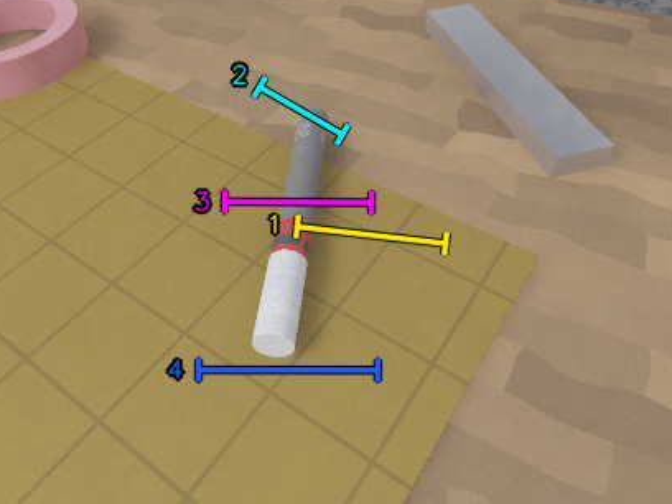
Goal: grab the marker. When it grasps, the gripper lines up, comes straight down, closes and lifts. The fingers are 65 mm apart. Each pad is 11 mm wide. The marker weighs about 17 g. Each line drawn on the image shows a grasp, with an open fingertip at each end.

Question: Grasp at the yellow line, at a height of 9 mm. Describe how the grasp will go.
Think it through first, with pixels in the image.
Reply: Open fingertips: [297, 226] and [445, 243]
Way in: a finger hits the marker at [295, 207].
Answer: A finger hits the marker on the way in.
